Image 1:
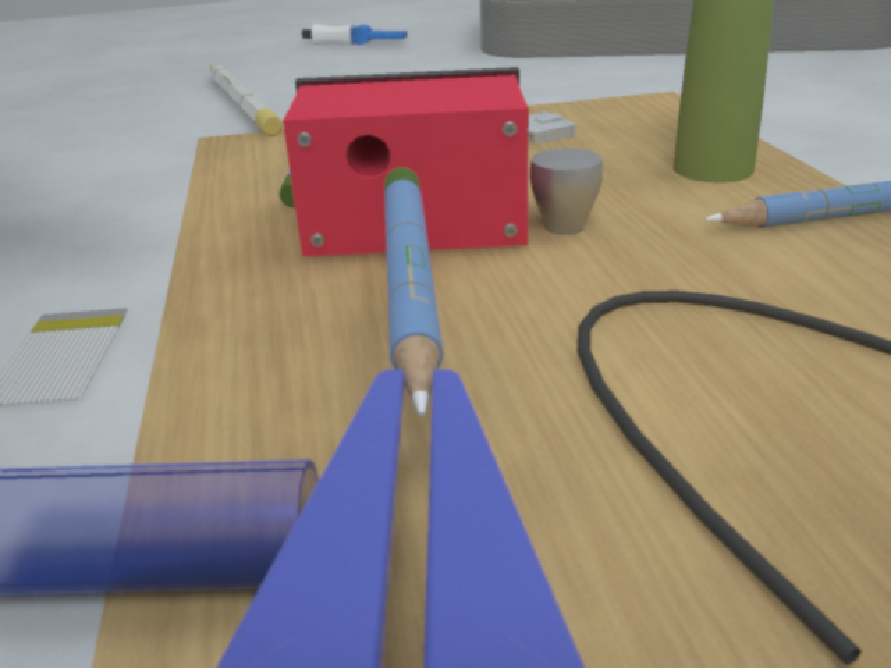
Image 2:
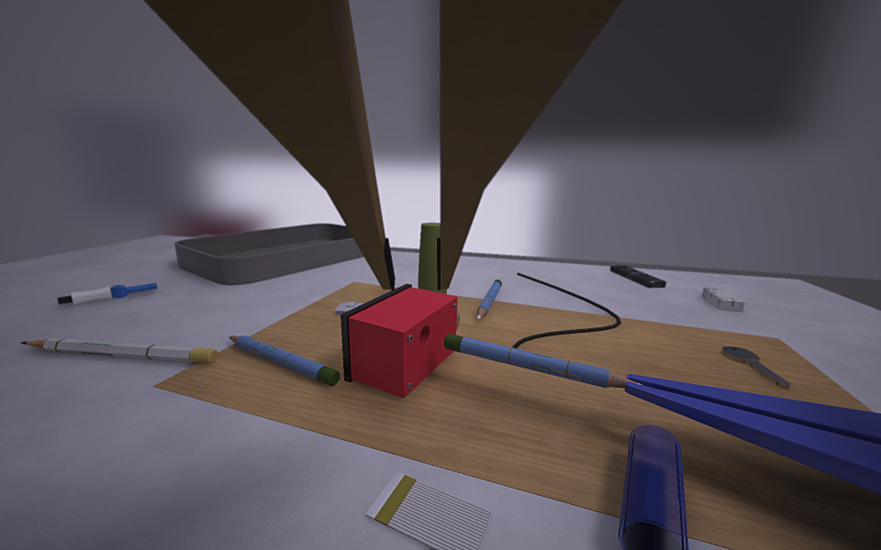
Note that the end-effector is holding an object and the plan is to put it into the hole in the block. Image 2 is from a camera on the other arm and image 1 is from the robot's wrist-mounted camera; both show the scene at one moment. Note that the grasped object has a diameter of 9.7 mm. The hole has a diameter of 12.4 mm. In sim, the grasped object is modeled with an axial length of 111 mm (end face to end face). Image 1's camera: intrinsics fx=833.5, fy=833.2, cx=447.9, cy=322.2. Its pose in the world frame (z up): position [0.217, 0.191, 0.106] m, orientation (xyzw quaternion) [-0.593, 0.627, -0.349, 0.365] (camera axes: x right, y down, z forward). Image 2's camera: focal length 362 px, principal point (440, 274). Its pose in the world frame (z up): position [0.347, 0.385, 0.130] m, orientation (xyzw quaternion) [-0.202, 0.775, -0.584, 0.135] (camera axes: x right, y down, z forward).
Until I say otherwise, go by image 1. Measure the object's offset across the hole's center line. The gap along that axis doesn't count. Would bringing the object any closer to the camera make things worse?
No

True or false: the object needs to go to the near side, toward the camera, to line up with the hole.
True

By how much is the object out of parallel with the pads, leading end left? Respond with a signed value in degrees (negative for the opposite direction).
+4

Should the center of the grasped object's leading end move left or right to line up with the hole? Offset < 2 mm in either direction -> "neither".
Left

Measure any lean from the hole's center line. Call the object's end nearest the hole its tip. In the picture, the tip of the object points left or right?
left

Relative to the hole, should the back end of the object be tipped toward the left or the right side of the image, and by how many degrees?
Toward the left side, 3 degrees

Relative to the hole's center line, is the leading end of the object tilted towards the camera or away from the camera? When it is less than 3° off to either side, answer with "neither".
neither

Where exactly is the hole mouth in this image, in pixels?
(368, 156)

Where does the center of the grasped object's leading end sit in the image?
(401, 183)

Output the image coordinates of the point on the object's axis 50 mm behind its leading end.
(408, 258)

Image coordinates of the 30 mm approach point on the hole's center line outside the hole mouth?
(362, 193)

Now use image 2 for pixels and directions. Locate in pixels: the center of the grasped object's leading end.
(446, 341)

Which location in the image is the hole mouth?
(424, 336)

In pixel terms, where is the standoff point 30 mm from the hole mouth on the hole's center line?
(469, 347)

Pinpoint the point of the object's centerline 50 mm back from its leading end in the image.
(526, 359)

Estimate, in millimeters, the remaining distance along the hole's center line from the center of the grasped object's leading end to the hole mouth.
10.3 mm

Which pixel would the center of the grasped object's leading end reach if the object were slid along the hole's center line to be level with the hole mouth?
(432, 337)

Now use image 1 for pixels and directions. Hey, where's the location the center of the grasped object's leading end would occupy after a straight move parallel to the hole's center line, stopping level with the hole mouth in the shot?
(402, 170)

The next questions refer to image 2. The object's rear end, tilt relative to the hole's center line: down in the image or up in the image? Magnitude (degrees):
Up, 1°

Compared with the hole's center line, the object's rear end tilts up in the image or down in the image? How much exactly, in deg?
Up, 1°
